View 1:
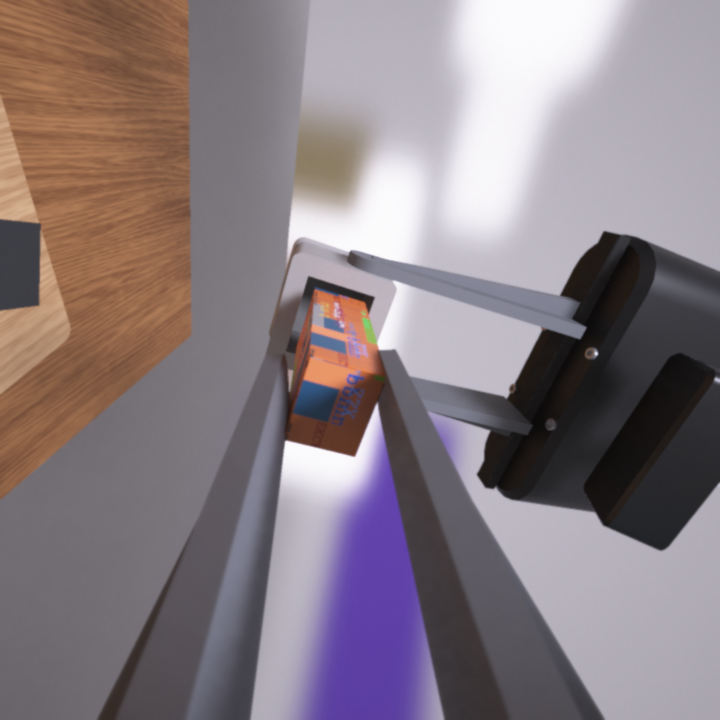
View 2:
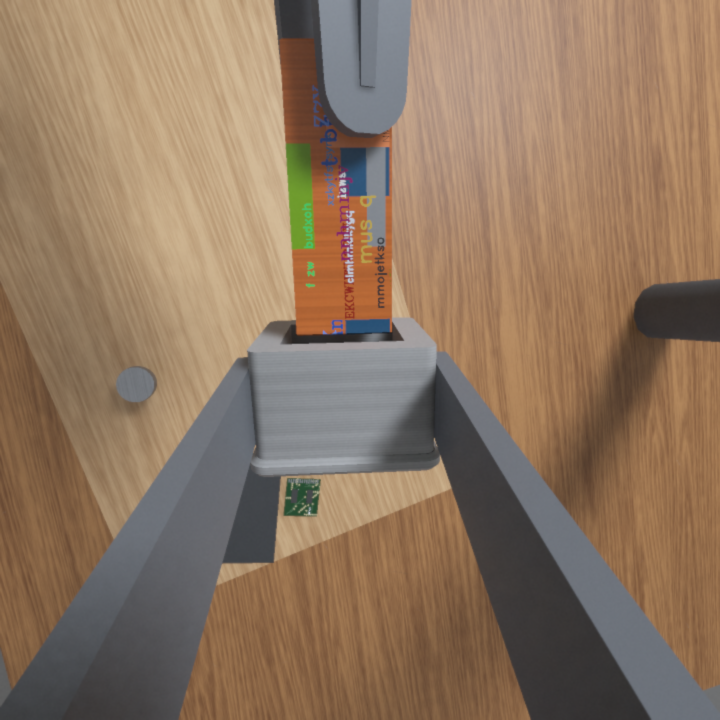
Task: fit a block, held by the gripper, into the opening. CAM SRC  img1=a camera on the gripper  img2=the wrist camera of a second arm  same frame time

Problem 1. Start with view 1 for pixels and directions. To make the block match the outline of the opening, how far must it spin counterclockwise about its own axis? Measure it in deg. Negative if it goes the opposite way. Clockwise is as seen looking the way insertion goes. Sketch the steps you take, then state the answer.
Across its tip, its midline runs from (305, 317) to (354, 331)
Matched to the opening, that would run from (305, 317) to (354, 331)
So it's rolled about 0°
Answer: 0
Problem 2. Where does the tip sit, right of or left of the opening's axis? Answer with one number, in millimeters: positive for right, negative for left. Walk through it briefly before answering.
Tip at (330, 324), opening at (329, 324)
Gap along the axis ≈ 1.1 mm
Pushed straight in, it lands at (330, 323)
Its miss has a component of 0.6 px right
Scale that way ≈ 2.87 px/mm
Offset = 0.6 / 2.87 = 0.2 mm
Answer: 0.2
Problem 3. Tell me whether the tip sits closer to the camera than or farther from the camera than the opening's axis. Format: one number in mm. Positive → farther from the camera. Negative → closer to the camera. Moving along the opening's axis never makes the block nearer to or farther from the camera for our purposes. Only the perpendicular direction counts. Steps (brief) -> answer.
View 1: tip at (330, 324), opening at (329, 324)
View 2: tip at (344, 327), opening at (342, 331)
Let g be the gap along the axis, d the offset away from view 1's camera, and s the offset to the right in view 1
s ≈ 0.2 mm
In view 1 it looks -0.1 mm out along the axis: 0.31 g + 0.95 d = -0.1
In view 2 it looks 1.1 mm out along the axis: 0.98 g - 0.07 d - 0.2 s = 1.1
Solving: g = 1.1 mm, d = -0.5 mm
Answer: -0.5
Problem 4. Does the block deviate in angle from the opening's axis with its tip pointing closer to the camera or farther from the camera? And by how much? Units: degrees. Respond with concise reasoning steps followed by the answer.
If it were straight, the block would be seen about 18° from end-on
It's seen about 18° from end-on
Its rear end leans 18 - 18 = 0°
Answer: 0 degrees
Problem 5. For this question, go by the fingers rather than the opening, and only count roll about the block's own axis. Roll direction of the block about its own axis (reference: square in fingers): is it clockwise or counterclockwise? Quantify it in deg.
clockwise, 20 degrees
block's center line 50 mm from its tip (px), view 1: (333, 389)
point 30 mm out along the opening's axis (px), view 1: (331, 357)
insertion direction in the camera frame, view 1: [-0.08, -0.39, 0.92]
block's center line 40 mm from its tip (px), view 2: (339, 155)
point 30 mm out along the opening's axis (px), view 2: (338, 206)
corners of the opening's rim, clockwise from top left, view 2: (290, 324), (392, 321), (404, 341), (279, 344)
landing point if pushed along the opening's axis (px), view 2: (344, 331)
